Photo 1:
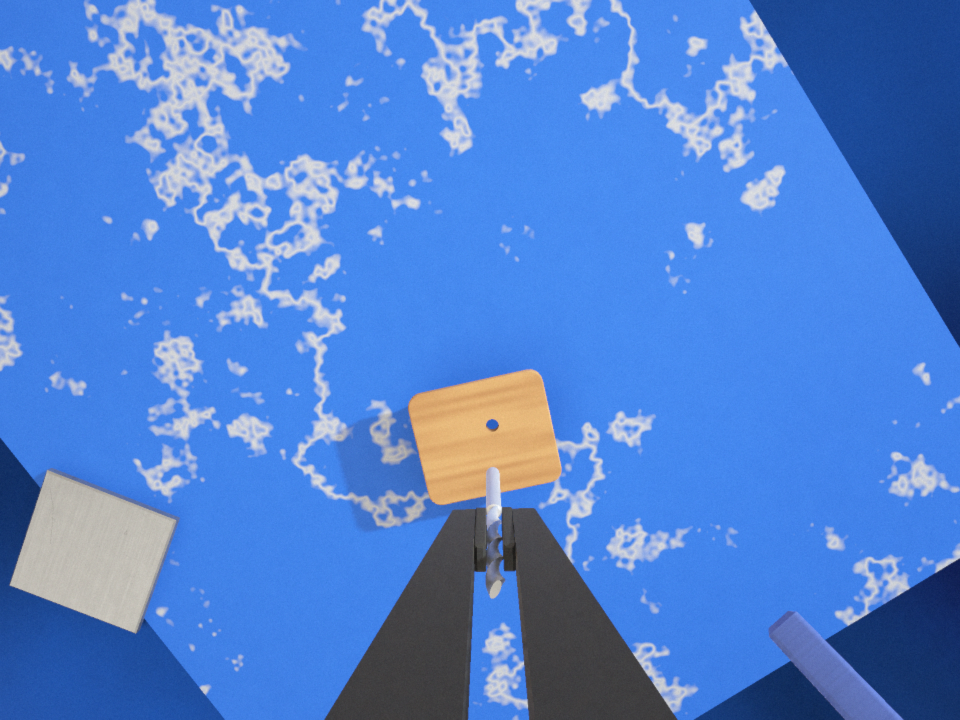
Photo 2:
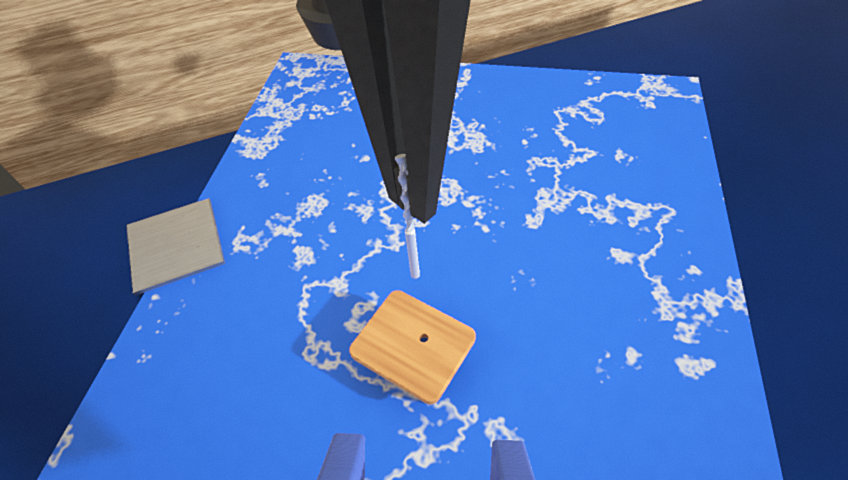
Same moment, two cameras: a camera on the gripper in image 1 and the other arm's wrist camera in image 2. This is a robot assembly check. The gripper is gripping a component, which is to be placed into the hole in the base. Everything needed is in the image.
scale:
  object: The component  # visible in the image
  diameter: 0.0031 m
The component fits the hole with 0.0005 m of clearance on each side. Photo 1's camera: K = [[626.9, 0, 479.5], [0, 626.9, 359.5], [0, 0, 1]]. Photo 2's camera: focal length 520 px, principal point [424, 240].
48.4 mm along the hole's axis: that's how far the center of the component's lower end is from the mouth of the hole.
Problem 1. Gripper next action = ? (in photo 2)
It's lined up and straight, so slide it straight in.
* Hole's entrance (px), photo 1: [492, 425]
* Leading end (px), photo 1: [492, 473]
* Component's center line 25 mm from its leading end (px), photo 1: [493, 511]
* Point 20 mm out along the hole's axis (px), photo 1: [492, 441]
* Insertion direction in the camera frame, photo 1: [0.01, -0.12, 0.99]
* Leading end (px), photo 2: [415, 275]
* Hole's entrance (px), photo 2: [423, 337]
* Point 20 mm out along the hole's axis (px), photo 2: [420, 314]
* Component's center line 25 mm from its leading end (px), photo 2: [409, 231]
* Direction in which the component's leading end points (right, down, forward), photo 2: [0.05, 0.60, 0.80]
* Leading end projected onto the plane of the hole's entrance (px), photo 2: [423, 337]
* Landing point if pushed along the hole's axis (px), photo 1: [491, 426]
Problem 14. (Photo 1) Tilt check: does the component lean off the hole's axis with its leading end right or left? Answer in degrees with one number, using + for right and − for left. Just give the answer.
0
